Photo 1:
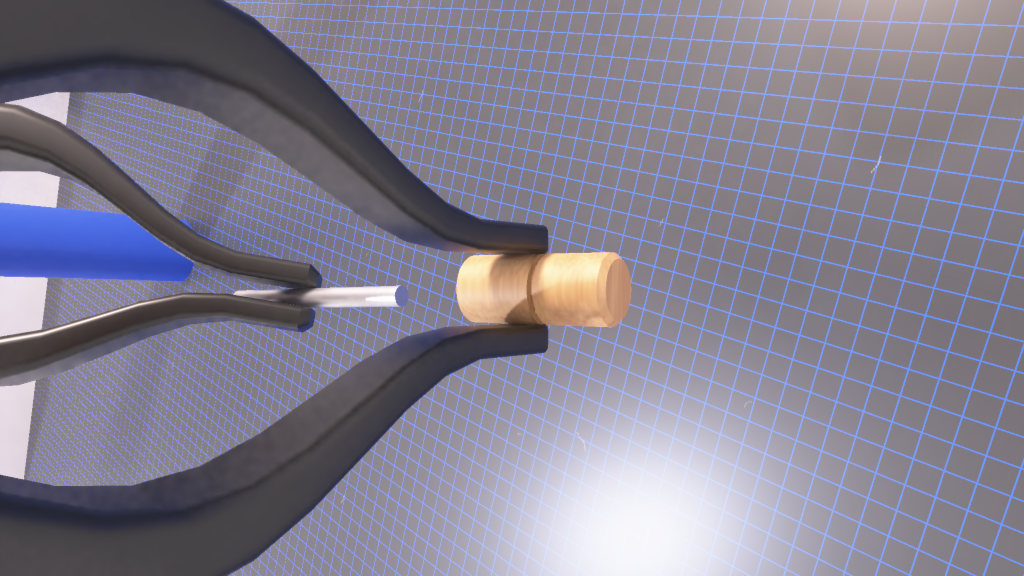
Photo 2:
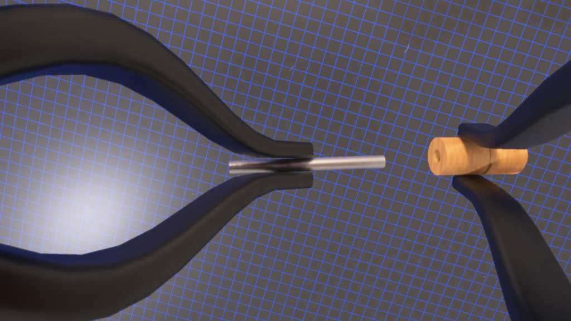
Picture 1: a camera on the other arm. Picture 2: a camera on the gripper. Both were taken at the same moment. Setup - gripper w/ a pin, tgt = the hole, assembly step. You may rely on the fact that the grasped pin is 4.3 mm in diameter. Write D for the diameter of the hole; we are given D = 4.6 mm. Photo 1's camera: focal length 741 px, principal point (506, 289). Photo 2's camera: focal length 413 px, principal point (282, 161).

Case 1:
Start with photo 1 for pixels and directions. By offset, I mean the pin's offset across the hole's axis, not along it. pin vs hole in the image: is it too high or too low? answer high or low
low
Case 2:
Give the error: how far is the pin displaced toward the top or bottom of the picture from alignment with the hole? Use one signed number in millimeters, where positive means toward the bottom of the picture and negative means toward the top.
+1.6 mm
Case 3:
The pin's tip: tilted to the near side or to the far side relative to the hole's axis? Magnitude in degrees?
0°
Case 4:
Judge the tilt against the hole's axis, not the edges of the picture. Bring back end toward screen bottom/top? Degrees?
Toward screen top, 2°
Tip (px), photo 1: (401, 296)
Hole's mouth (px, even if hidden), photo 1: (476, 288)
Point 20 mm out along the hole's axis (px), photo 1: (395, 288)
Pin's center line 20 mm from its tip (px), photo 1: (330, 297)
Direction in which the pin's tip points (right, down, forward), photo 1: [0.84, -0.02, -0.53]
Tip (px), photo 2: (383, 161)
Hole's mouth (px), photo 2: (436, 156)
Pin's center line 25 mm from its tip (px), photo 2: (308, 164)
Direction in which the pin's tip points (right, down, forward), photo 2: [0.99, -0.04, 0.12]
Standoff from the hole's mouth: 18.4 mm
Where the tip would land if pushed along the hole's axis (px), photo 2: (436, 160)
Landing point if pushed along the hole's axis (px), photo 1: (476, 297)
